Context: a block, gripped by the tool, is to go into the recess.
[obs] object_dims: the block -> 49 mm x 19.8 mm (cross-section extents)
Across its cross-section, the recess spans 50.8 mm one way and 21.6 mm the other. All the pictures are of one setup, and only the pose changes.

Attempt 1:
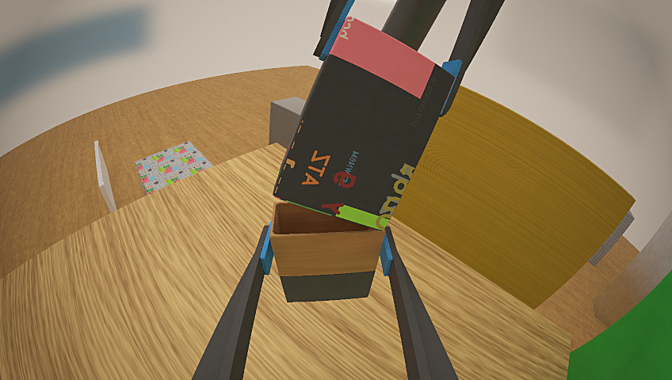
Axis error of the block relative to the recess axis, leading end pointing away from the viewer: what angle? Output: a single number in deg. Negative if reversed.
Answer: -21

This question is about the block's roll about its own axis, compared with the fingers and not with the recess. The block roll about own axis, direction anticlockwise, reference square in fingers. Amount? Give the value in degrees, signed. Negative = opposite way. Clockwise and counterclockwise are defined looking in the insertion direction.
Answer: 0

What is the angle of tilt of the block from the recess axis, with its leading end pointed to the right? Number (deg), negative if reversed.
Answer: -22

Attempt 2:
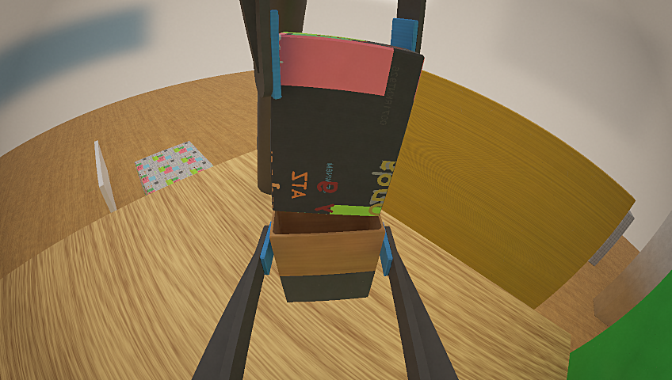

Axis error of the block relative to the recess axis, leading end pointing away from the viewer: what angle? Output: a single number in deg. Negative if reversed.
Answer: 0

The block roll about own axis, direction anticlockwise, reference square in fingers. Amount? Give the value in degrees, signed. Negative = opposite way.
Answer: -26

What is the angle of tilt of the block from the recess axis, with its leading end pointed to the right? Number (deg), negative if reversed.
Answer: -6

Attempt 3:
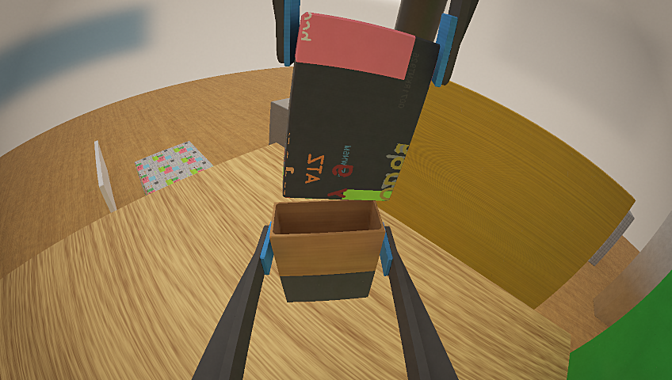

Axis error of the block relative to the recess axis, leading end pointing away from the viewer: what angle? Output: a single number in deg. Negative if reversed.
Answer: -1

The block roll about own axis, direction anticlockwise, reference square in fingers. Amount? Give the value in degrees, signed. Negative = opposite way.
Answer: 16

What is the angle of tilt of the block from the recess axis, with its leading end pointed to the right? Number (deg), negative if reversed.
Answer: -9

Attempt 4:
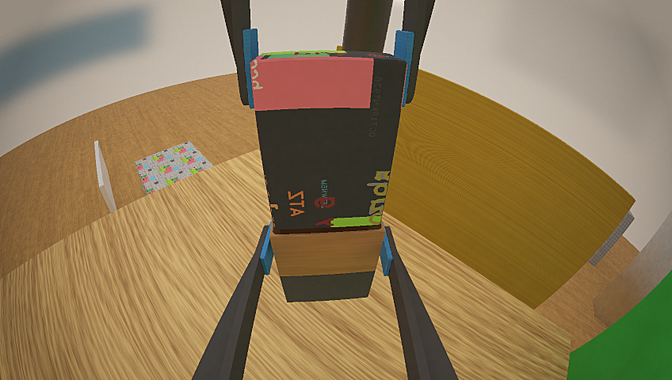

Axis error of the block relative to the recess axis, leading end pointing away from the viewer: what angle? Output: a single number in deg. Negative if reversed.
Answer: 0

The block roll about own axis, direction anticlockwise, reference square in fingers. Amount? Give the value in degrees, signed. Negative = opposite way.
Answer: 0

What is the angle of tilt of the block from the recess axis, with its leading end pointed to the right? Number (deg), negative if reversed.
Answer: 0

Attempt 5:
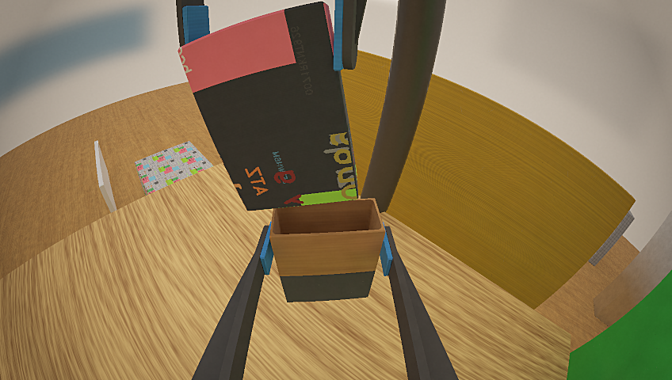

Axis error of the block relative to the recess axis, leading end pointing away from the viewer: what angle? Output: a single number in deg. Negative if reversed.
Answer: 0

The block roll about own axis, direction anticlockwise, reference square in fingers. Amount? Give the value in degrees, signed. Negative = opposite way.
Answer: 11

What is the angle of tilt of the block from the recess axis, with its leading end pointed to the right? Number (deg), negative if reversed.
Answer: 11

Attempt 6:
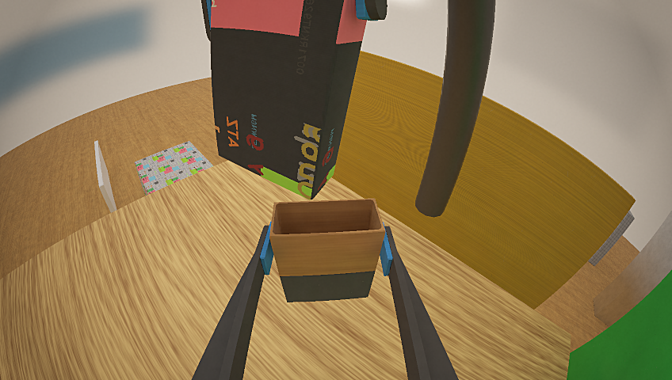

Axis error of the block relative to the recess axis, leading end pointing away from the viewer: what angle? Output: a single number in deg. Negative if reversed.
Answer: 5

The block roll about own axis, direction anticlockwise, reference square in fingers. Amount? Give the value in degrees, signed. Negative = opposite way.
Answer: 0

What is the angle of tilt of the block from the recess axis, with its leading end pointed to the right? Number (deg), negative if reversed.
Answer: -7

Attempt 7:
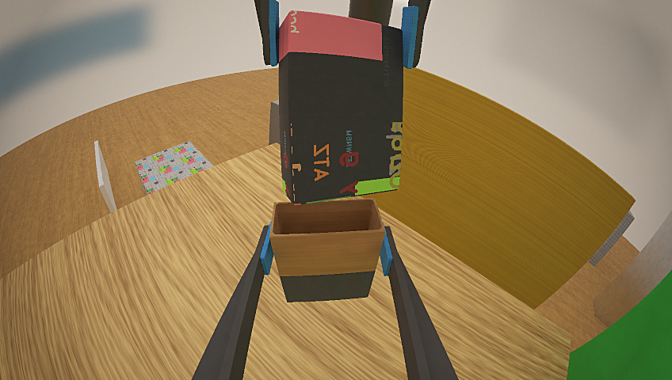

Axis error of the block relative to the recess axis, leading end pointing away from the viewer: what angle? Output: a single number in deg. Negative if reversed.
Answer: -21

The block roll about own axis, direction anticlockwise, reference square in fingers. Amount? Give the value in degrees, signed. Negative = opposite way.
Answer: 18

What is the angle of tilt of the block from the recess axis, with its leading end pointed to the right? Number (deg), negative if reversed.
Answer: 2

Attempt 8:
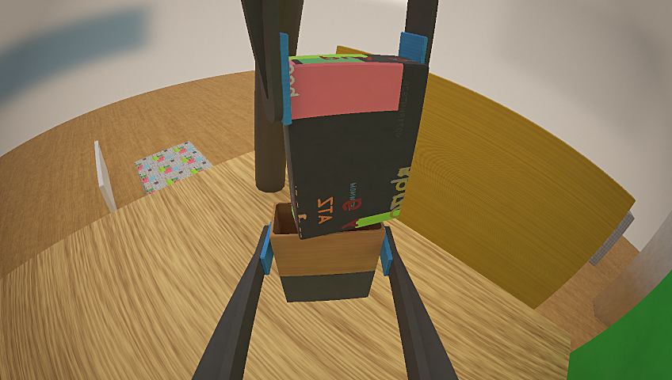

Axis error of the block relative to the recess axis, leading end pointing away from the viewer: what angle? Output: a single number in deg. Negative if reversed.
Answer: 0

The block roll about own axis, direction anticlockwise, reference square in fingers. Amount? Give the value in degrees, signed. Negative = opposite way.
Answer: -13

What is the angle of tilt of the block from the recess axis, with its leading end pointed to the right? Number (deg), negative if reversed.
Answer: 0
